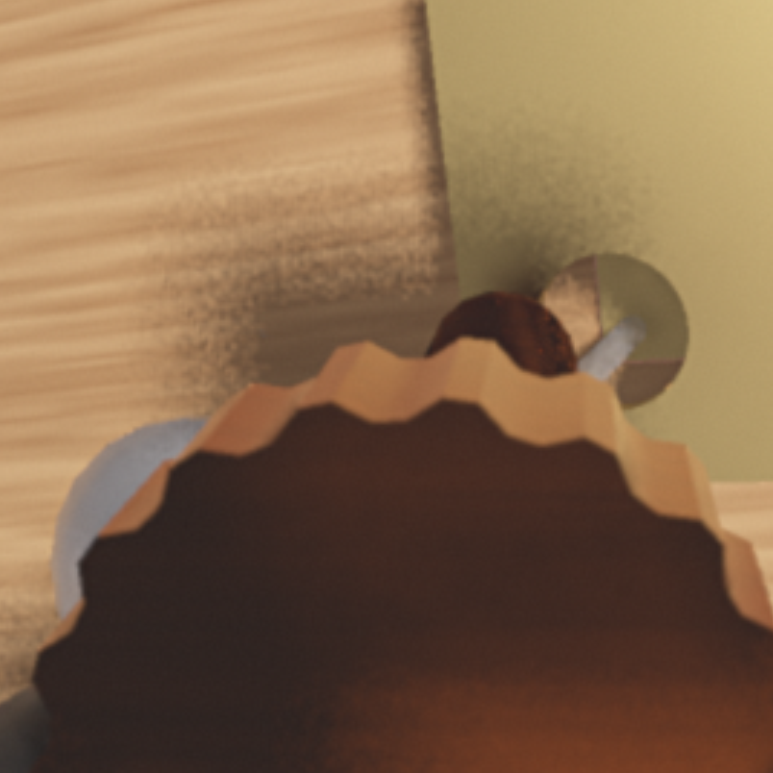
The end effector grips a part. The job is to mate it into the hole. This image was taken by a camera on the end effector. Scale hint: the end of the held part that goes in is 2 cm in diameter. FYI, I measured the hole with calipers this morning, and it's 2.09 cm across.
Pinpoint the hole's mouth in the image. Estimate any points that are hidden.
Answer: (610, 333)
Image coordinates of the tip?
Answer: (502, 365)
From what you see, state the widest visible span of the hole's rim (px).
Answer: 160 px
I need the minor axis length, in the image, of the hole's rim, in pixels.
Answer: 153 px
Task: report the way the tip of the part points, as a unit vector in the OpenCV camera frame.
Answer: [0.05, -0.37, 0.93]
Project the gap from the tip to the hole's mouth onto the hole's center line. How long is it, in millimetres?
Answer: 6.9 mm
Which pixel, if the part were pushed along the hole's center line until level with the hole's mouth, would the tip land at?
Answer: (516, 353)
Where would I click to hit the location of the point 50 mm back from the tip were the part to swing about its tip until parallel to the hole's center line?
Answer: (370, 477)
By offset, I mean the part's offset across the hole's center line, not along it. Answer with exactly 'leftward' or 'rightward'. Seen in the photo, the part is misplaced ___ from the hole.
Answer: leftward
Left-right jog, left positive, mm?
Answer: -12.8 mm
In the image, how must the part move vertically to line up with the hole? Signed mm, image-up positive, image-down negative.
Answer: +3.5 mm
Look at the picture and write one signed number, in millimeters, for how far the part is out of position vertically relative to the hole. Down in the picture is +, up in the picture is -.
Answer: +3.5 mm
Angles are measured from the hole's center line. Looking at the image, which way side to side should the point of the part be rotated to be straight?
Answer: Right
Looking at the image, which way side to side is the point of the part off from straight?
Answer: Left
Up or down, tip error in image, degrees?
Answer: Down 2°
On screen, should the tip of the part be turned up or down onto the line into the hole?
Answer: up
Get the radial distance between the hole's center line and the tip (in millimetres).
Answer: 13.2 mm
